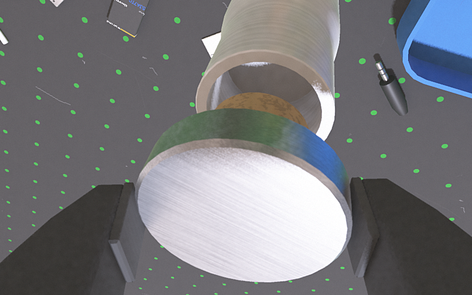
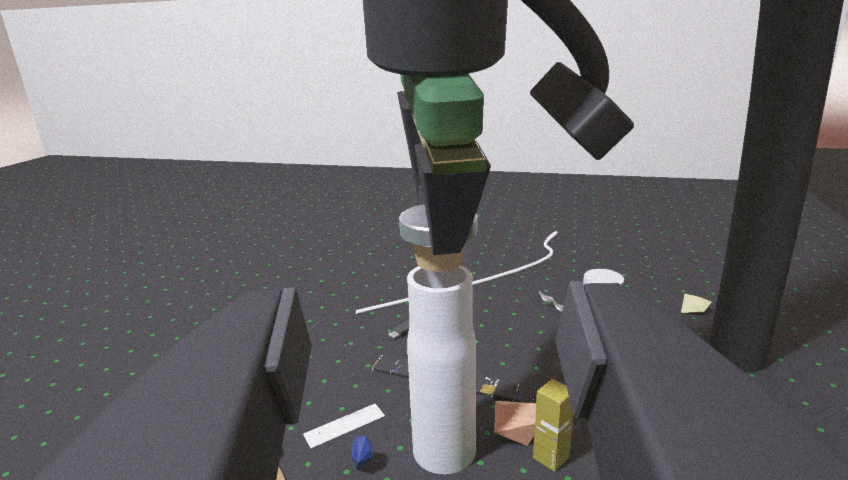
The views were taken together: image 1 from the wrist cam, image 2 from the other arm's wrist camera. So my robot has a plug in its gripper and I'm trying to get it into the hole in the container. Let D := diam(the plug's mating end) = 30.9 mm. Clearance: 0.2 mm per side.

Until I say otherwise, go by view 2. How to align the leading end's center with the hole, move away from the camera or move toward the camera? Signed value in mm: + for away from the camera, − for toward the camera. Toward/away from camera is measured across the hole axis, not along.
-0.1
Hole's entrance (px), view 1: [262, 114]
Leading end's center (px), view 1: [257, 135]
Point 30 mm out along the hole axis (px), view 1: [244, 197]
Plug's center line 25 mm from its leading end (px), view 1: [241, 212]
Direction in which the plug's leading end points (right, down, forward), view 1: [0.18, -0.65, 0.73]
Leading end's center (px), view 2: [439, 261]
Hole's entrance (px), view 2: [439, 275]
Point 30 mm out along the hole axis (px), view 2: [438, 227]
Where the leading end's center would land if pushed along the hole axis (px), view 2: [439, 275]
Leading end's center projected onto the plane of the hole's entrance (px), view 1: [262, 114]
